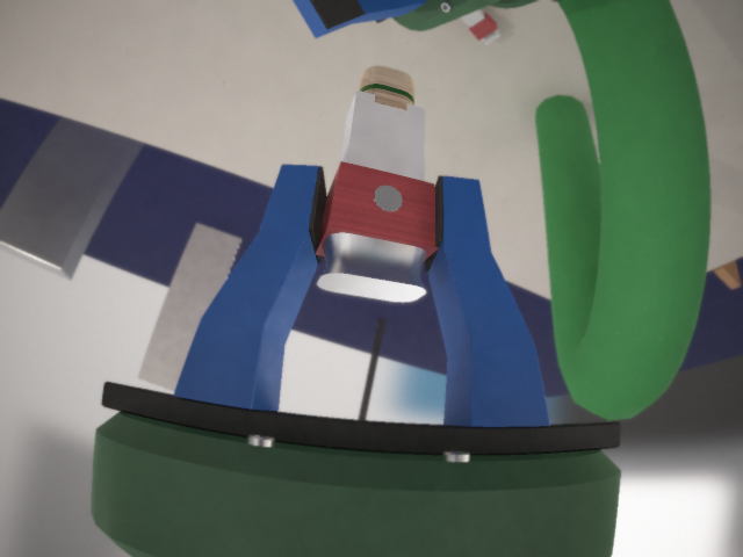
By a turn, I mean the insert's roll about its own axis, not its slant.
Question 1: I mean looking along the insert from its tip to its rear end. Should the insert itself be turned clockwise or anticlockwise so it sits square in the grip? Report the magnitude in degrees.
Clockwise, 15°
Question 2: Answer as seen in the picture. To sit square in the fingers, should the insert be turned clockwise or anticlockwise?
Anticlockwise
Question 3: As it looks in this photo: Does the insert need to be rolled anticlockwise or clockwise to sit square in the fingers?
Anticlockwise
